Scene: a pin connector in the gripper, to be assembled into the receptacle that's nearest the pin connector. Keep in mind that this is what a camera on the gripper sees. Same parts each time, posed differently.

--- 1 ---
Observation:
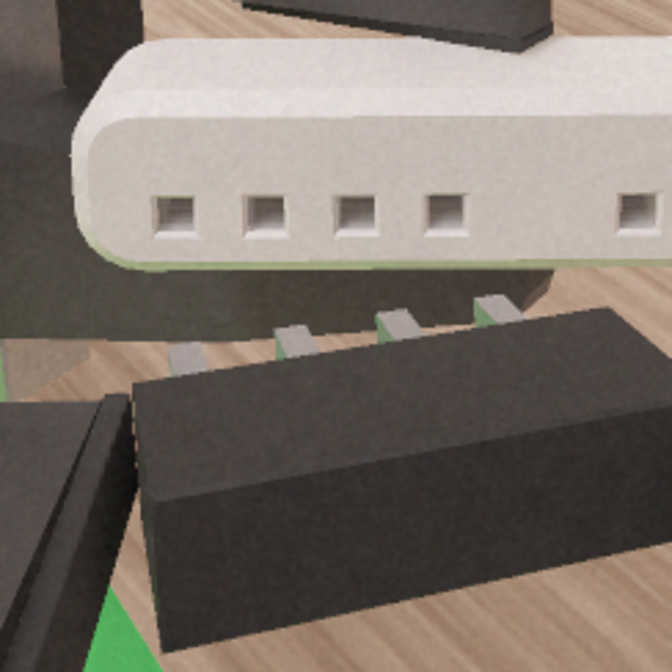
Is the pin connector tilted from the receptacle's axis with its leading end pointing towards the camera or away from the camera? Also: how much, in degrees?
Away, 10.5 degrees
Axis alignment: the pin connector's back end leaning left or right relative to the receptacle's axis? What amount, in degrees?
Right, 14.6 degrees
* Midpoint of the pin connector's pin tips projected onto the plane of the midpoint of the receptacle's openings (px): (349, 239)
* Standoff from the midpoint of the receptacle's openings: 15.6 mm

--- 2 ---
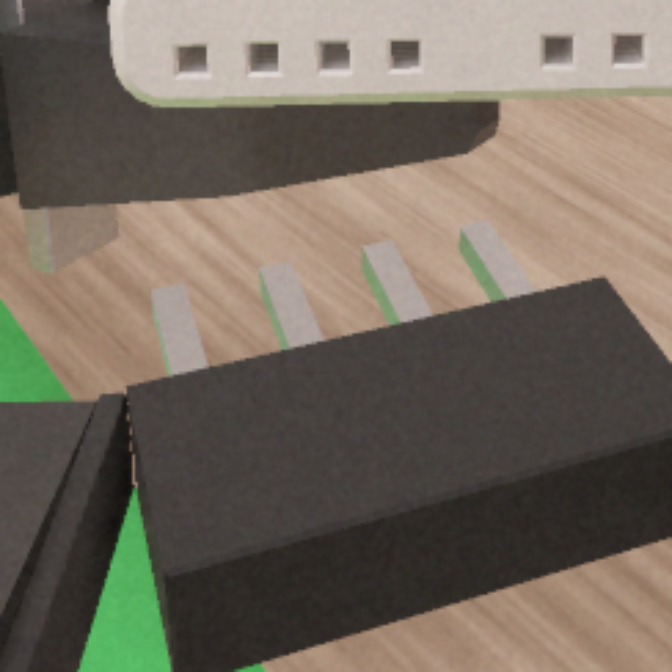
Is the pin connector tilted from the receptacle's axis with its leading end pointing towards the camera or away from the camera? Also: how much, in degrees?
Towards, 6.1 degrees
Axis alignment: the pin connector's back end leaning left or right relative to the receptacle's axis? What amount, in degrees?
Right, 20.2 degrees
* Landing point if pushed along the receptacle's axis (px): (349, 59)
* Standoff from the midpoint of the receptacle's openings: 47.5 mm
